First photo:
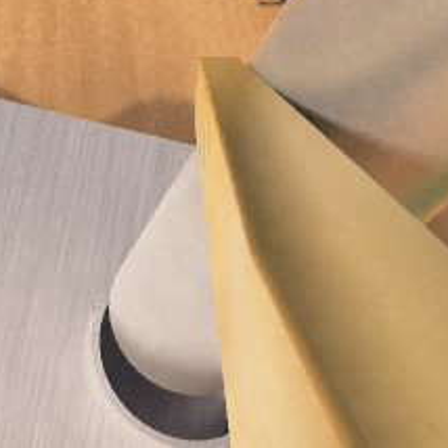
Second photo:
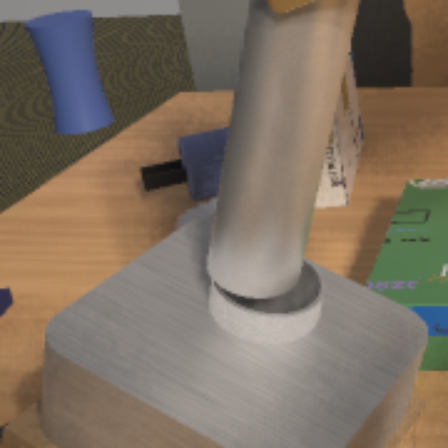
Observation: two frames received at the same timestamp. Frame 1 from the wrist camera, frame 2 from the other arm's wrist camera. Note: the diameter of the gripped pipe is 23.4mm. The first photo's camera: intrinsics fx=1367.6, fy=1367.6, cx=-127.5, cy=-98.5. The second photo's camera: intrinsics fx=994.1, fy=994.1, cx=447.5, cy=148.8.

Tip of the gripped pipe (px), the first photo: (186, 314)
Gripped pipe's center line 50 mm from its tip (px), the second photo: (286, 97)
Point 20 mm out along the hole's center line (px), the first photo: (215, 315)
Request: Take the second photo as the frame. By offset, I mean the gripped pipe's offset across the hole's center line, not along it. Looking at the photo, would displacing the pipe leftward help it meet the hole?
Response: No
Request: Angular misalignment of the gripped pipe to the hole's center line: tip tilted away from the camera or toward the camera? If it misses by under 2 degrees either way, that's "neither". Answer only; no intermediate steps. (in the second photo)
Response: neither
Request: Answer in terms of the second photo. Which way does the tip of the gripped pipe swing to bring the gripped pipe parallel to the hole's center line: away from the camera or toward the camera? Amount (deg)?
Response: Away, 1 degree
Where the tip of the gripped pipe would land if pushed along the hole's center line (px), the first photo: (184, 317)
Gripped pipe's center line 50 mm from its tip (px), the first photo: (277, 209)
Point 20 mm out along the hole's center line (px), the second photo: (282, 216)
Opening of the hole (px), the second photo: (270, 279)
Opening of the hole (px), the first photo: (186, 348)
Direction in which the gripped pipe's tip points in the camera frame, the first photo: [-0.02, 0.51, 0.86]
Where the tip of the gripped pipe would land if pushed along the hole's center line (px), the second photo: (253, 273)
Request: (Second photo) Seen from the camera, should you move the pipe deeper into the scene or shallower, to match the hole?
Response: Shallower
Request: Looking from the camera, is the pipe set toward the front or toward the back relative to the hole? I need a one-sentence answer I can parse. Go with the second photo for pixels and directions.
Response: It is set toward the back.
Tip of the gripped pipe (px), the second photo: (254, 268)
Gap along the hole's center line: 1.7 mm
